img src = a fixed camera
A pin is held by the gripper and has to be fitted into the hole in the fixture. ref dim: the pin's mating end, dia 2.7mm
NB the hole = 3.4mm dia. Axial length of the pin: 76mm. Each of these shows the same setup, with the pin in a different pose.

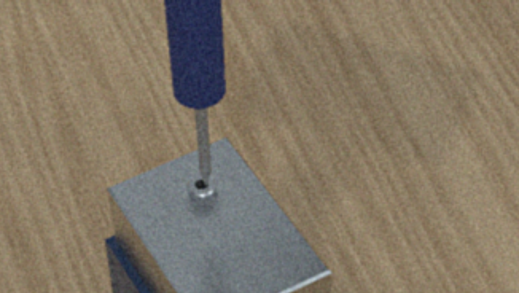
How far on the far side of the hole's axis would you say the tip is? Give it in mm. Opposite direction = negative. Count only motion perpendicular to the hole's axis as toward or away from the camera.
-8.3

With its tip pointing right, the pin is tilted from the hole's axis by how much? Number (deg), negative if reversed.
0
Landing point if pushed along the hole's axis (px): (208, 210)

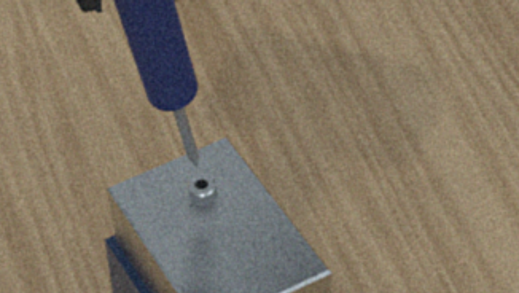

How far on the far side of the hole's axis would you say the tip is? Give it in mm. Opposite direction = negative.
-1.4

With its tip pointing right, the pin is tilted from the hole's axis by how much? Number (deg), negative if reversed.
7
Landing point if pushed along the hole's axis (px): (198, 189)

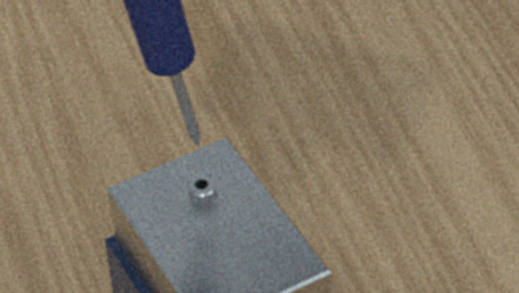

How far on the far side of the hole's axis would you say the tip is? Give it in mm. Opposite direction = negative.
1.8

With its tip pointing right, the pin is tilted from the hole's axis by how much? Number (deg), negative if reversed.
9
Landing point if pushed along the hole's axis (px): (201, 178)

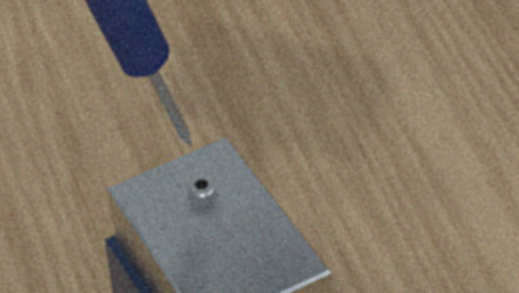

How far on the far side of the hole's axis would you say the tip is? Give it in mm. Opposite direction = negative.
0.3

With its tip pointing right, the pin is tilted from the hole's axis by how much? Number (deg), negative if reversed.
16
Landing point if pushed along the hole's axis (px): (193, 184)

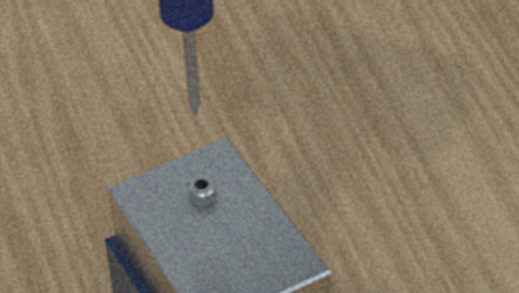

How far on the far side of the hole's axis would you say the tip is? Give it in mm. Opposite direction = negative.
0.0

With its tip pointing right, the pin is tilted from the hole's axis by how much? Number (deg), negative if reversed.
0
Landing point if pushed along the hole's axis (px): (201, 184)

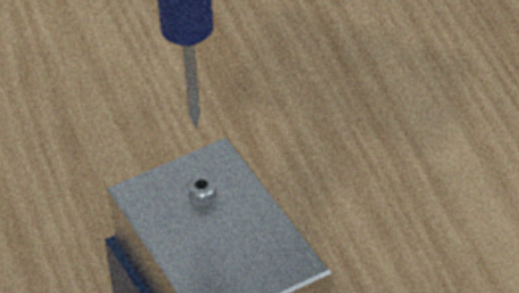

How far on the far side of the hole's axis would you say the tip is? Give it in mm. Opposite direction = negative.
1.3

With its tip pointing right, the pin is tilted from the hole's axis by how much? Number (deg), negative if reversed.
0
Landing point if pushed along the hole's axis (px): (200, 180)

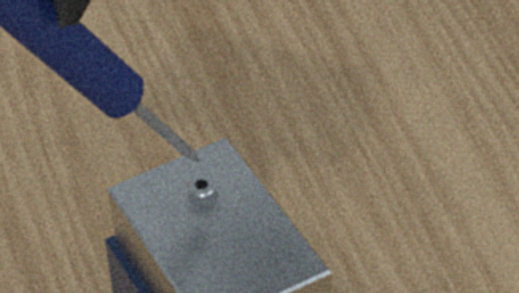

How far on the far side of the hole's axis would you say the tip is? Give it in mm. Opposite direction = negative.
0.0

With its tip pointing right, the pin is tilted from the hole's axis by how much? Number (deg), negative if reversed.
32
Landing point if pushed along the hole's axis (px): (201, 184)

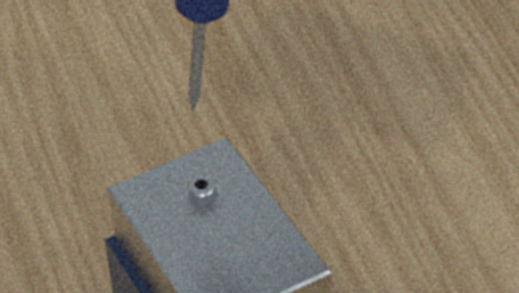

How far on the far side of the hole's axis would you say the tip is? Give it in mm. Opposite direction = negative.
2.7

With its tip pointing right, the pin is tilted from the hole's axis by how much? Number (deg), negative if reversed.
-8
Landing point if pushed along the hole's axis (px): (198, 176)
